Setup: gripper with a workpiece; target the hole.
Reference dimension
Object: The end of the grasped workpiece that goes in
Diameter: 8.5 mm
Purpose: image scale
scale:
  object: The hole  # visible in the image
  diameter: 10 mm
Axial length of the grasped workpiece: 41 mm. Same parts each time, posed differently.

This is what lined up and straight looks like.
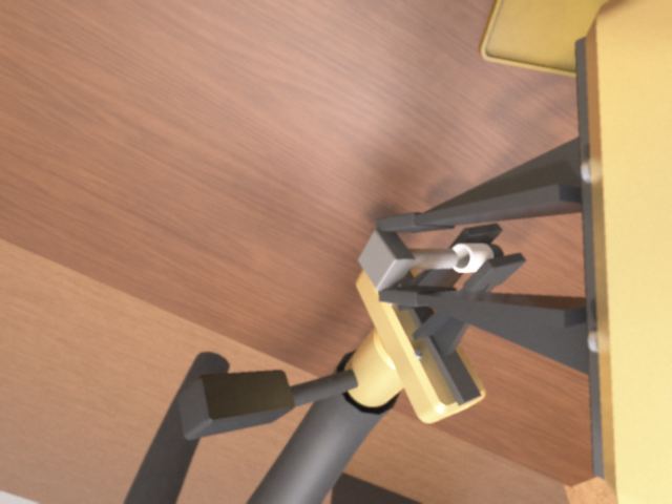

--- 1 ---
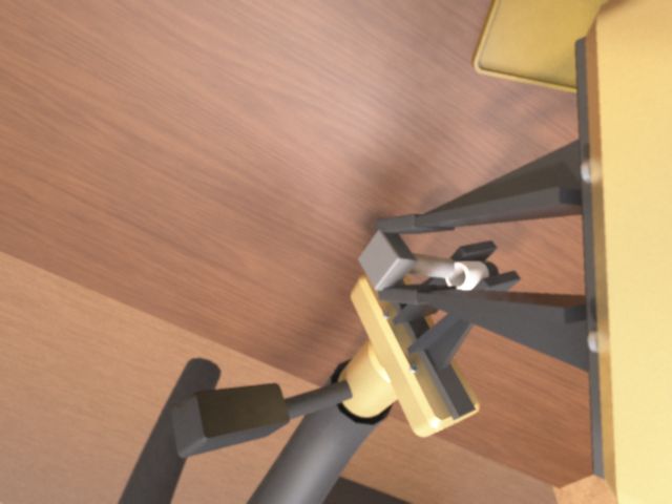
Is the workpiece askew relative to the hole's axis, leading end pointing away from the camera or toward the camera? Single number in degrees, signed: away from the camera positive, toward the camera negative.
2

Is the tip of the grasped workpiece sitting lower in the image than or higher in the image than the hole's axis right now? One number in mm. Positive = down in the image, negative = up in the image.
-3.6
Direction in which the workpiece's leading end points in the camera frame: [0.81, 0.11, 0.58]

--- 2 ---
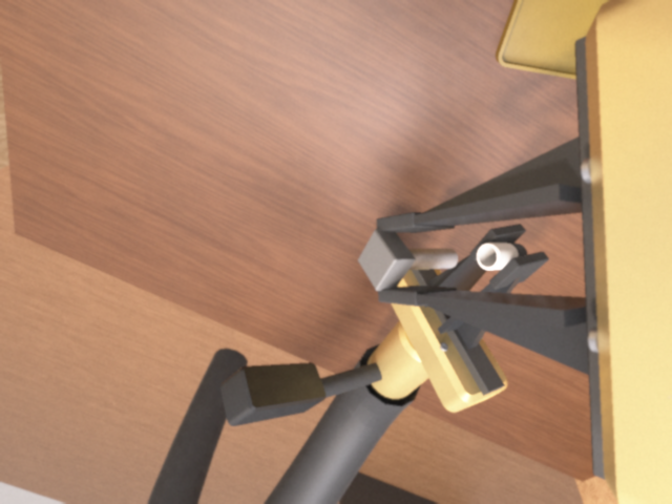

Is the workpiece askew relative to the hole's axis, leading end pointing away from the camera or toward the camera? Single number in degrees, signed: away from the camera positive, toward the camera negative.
1

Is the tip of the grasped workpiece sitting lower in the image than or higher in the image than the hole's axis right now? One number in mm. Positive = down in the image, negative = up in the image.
0.1
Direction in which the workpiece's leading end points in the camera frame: [0.84, -0.01, 0.54]

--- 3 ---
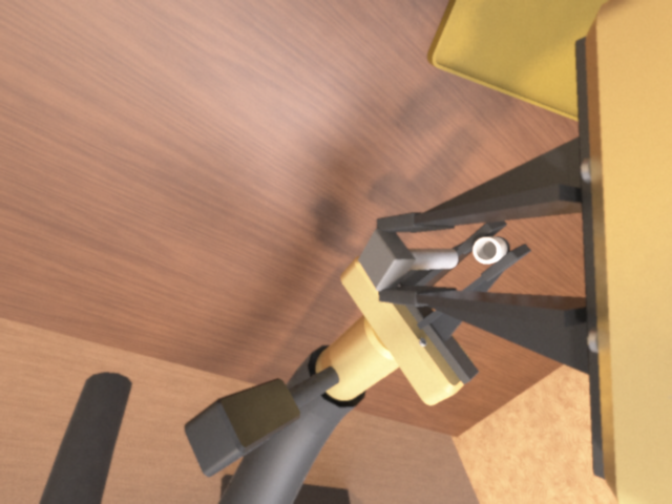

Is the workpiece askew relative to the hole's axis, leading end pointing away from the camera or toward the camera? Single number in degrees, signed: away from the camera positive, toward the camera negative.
-20

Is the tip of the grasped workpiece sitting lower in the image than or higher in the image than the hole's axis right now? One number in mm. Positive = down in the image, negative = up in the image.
0.6
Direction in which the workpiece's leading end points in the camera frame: [0.84, -0.01, 0.54]

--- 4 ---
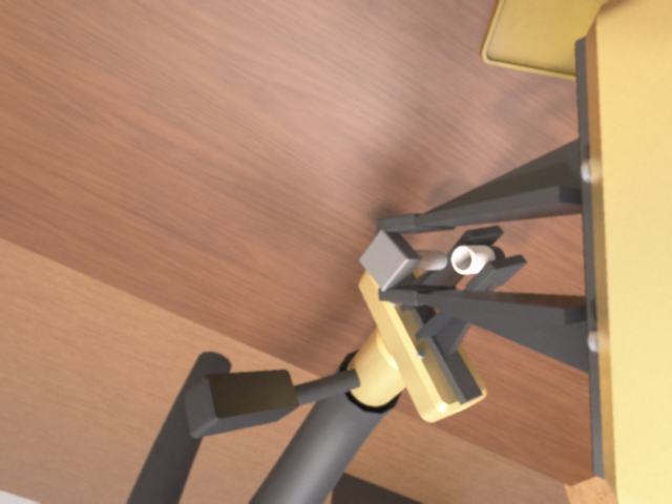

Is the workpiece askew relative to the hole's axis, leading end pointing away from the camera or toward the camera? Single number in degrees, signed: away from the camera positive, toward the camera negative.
12

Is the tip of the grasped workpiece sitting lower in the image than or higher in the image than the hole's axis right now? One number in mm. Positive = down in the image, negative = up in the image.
-0.2
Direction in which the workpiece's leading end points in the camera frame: [0.71, 0.01, 0.71]

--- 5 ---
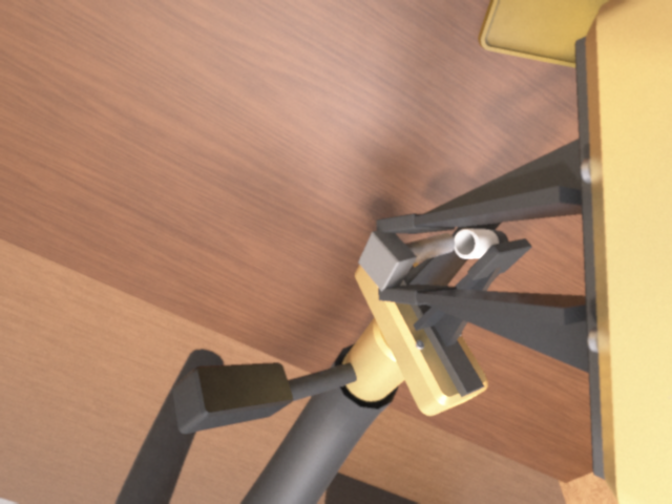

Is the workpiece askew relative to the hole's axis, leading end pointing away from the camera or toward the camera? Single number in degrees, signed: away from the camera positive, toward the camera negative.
1

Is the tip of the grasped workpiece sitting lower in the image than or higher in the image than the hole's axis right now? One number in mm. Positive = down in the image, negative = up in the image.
-0.4
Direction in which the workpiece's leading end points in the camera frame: [0.81, -0.19, 0.56]

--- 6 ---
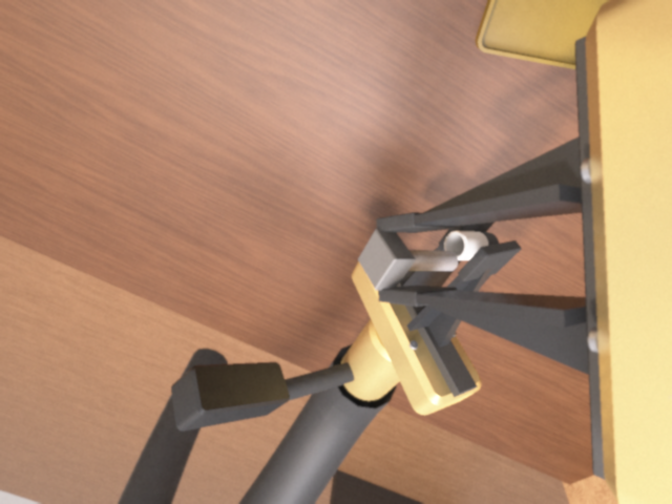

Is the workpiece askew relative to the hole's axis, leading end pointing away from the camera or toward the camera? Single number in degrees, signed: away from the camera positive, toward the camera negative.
0

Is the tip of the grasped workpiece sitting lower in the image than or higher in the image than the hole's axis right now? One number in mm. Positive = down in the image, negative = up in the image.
6.6
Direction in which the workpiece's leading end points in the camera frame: [0.84, 0.03, 0.53]

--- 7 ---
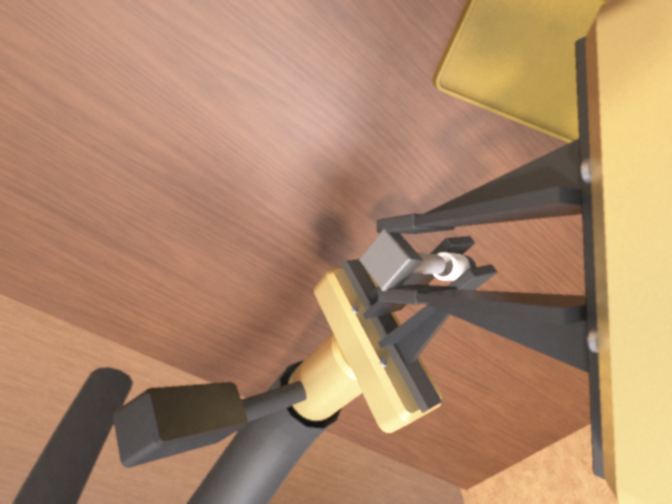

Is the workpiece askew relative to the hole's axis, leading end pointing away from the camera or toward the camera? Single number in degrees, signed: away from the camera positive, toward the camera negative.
0

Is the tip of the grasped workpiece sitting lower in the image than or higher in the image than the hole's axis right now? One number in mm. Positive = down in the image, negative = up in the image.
-0.4
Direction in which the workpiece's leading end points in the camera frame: [0.68, 0.07, 0.73]
